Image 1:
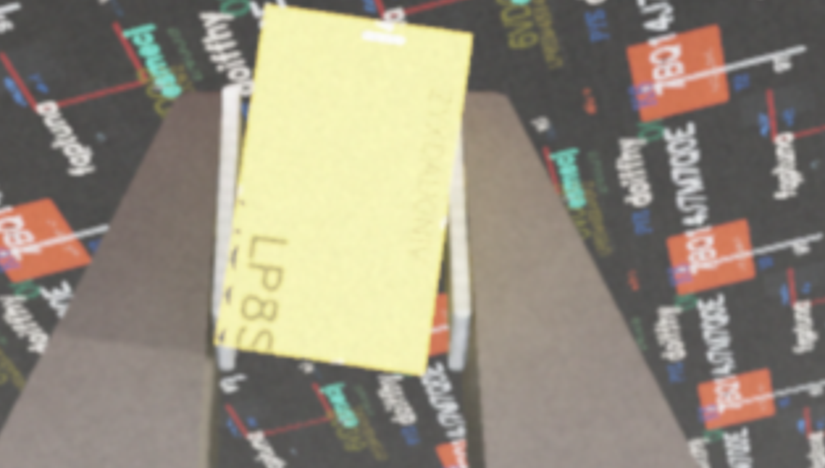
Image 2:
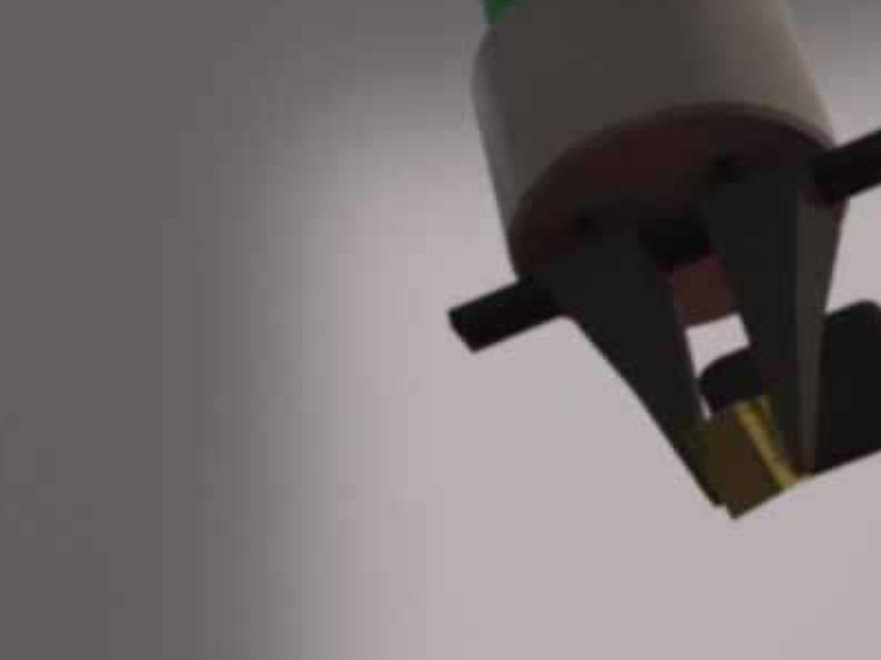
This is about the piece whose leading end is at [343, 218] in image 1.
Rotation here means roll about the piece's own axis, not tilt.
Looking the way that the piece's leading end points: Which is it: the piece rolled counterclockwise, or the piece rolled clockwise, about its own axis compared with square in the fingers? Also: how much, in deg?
8° clockwise
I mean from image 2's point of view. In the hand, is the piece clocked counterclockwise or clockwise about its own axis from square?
counterclockwise
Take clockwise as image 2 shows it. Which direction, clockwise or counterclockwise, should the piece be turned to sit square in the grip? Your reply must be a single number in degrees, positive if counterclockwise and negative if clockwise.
-8
